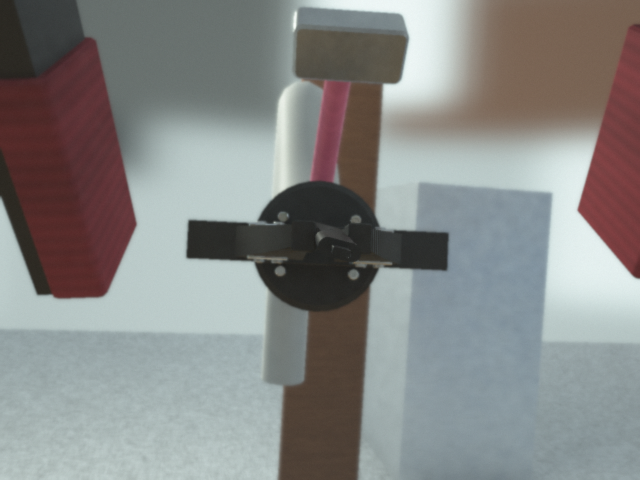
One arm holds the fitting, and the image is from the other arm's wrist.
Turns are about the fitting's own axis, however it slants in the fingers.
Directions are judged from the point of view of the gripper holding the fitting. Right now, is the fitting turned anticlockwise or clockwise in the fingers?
anticlockwise
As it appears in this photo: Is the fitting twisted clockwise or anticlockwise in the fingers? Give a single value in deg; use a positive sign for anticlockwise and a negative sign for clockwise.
-13
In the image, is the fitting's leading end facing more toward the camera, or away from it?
toward
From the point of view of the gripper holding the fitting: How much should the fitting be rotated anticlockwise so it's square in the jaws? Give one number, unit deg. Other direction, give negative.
-13
